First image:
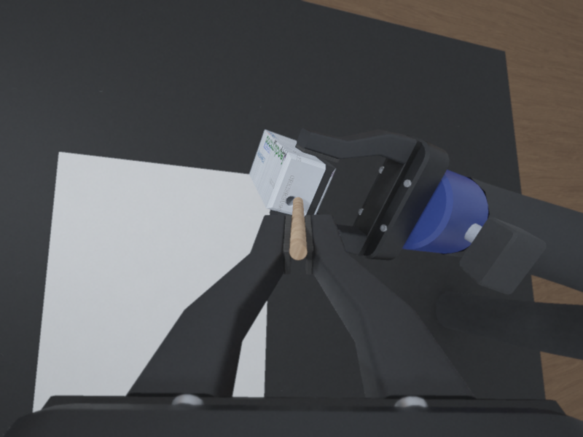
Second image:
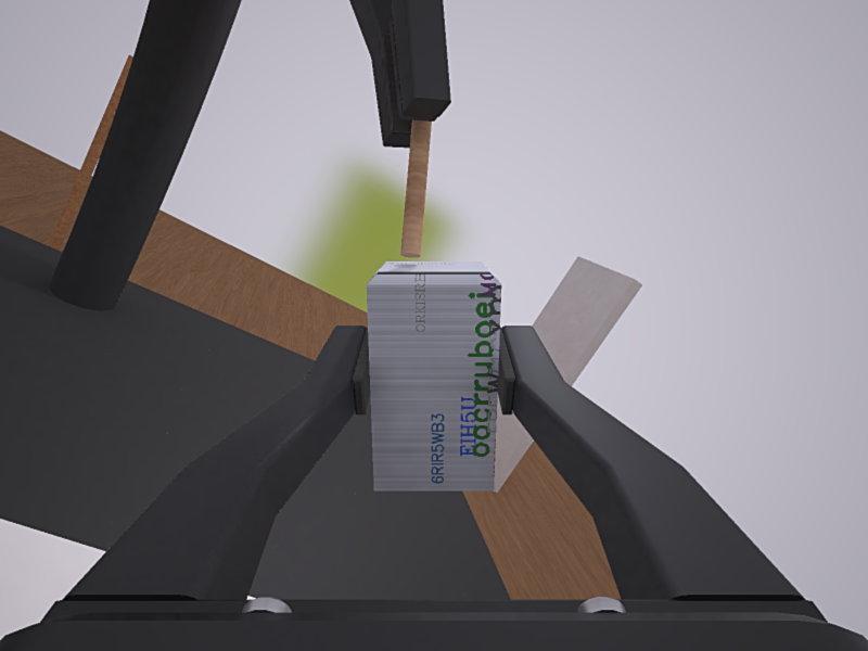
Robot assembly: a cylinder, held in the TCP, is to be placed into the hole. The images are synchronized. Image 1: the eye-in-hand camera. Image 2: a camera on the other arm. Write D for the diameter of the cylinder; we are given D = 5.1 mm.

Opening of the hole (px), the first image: (291, 201)
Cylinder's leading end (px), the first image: (298, 202)
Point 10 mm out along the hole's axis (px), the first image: (297, 209)
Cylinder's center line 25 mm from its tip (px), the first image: (298, 214)
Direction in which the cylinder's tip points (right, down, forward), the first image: [0.02, -0.27, 0.96]
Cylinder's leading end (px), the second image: (410, 255)
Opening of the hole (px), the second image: (404, 265)
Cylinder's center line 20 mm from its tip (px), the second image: (417, 179)
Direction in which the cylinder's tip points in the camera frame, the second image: [-0.08, 0.99, -0.09]
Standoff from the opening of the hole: 3 mm
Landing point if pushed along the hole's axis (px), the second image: (410, 266)
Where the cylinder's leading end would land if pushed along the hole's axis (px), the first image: (296, 199)
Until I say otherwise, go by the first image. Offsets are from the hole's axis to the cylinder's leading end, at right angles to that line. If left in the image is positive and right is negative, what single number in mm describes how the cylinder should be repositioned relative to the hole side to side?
+3 mm
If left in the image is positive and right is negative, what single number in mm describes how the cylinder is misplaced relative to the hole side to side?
-3 mm
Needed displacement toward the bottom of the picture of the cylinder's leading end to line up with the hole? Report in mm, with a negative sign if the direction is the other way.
+1
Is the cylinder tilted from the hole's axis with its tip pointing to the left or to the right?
Right
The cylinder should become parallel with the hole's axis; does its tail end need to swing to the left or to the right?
Right
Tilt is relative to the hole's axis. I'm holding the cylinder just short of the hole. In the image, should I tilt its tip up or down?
Up
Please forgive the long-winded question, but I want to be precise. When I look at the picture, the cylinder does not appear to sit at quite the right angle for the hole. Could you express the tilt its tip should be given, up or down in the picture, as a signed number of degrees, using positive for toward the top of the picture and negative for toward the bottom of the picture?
+12°
